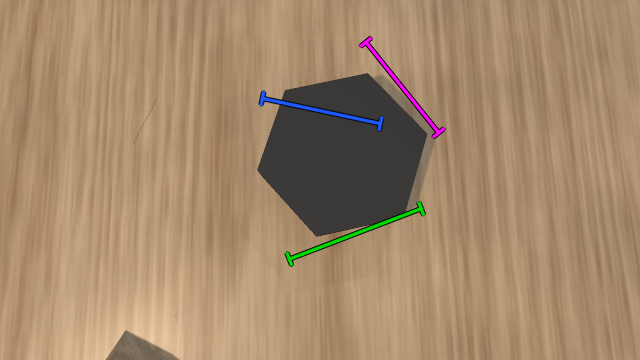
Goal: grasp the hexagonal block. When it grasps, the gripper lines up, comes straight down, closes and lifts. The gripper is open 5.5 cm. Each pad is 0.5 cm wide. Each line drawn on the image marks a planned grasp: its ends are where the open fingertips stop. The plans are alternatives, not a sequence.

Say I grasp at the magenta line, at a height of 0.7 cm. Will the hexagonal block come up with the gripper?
No

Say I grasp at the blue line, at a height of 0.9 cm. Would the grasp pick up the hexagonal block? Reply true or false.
false
